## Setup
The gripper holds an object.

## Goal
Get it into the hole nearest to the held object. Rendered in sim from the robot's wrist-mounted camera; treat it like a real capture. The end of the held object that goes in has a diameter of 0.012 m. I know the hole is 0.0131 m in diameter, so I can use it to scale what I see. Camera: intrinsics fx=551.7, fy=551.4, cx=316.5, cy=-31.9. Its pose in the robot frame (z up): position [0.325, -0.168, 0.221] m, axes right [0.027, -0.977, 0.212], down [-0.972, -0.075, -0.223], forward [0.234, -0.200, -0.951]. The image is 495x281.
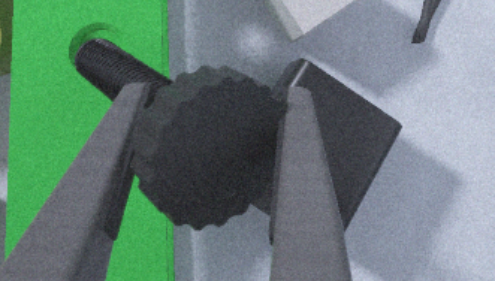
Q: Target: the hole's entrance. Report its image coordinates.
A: x=98, y=50

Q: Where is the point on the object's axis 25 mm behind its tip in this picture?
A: x=129, y=82

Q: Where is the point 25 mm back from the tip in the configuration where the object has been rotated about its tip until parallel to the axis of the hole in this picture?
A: x=77, y=50

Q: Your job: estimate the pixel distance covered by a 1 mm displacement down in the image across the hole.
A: 3.5

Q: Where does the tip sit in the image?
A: x=95, y=57

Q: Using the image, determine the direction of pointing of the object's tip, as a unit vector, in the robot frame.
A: [0.28, 0.48, -0.83]

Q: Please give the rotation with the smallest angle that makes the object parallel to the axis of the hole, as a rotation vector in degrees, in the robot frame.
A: [-29, 17, 0]

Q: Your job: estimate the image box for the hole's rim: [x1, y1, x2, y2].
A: [74, 27, 121, 72]

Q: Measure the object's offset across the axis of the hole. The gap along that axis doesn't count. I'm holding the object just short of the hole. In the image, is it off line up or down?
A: down

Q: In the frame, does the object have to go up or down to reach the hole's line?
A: It has to go up in the frame.

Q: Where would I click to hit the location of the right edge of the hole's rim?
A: x=122, y=50

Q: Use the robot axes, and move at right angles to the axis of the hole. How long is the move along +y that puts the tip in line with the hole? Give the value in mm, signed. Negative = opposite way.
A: 0.2

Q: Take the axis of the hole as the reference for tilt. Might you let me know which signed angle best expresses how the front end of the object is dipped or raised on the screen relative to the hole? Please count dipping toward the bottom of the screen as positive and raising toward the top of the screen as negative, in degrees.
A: -17°

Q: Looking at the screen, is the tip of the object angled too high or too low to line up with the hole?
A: Too high

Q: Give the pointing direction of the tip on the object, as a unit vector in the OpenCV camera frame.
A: [-0.64, -0.12, 0.76]

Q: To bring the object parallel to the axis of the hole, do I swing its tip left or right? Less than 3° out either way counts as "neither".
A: Right

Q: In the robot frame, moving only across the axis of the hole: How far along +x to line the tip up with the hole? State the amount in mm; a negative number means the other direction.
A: 2.5

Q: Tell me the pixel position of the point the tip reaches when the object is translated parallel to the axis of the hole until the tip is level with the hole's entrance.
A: x=98, y=58

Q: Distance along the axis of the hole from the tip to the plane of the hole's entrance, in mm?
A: Can't tell exactly when looking along the axis: about 0 to 12 mm. A look from the side would help.

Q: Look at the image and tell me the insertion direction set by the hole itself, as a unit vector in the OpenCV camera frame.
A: [-0.21, 0.22, 0.95]
